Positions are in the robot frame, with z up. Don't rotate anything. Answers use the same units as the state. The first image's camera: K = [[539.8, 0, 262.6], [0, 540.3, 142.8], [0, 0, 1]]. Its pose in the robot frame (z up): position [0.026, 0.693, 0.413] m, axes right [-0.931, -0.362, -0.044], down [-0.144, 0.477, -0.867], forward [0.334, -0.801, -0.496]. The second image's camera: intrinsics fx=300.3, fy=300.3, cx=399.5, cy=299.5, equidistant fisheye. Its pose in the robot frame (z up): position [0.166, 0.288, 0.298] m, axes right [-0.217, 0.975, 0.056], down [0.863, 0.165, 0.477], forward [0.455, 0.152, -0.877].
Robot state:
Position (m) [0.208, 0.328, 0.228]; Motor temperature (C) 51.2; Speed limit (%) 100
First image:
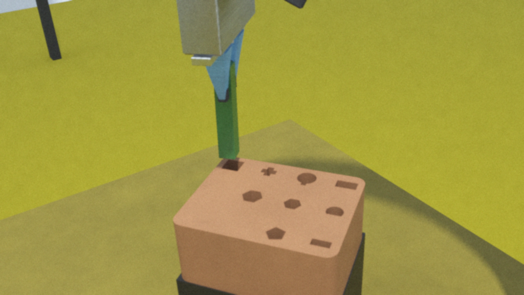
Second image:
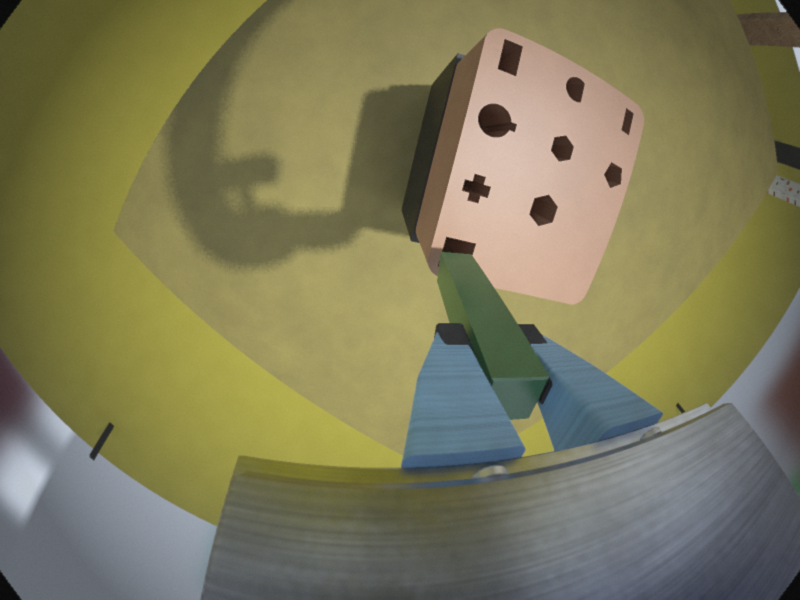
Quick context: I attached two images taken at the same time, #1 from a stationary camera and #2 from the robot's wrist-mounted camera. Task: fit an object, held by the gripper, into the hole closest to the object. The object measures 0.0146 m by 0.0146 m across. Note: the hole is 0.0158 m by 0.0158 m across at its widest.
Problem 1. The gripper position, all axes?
[0.208, 0.328, 0.228]
